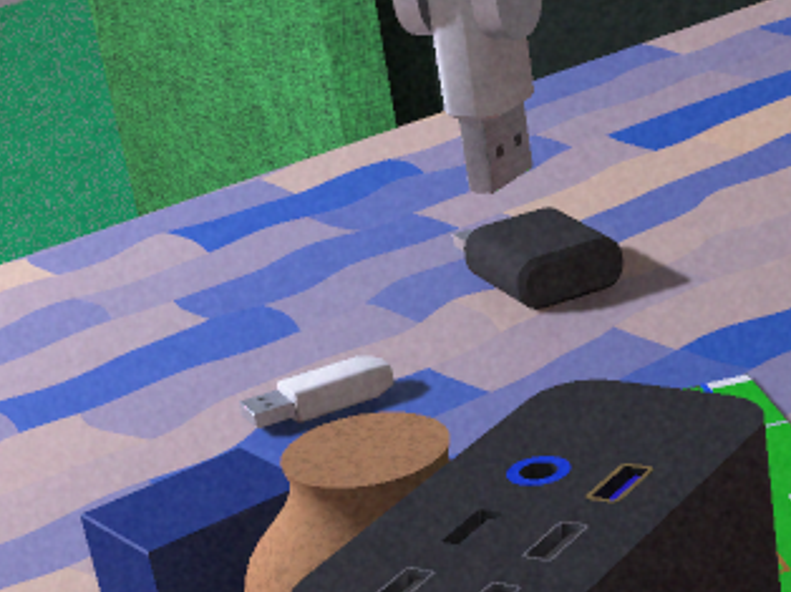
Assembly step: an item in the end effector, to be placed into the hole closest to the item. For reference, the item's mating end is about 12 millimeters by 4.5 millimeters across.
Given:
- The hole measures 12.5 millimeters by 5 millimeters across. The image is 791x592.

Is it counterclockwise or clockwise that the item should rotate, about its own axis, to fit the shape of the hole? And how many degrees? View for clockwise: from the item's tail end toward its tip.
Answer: 0°
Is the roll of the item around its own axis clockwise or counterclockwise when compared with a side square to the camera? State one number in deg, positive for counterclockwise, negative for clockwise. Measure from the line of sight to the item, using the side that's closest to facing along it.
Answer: -35
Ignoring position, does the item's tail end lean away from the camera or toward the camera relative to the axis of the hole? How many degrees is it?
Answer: 0°
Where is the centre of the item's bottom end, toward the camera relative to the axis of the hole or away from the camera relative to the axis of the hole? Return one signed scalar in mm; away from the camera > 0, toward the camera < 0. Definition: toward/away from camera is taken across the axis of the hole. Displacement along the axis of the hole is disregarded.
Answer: 0.0
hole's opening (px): (555, 540)
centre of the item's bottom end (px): (501, 179)
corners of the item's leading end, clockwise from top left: (469, 192), (509, 166), (534, 167), (493, 194)
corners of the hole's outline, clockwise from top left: (524, 555), (561, 522), (586, 526), (549, 560)
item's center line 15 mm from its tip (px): (487, 85)
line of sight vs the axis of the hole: 63°
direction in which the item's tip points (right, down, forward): [0.10, 0.87, 0.49]
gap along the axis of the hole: 63.9 mm
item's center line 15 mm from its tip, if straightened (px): (487, 85)
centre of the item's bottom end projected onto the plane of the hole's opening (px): (555, 540)
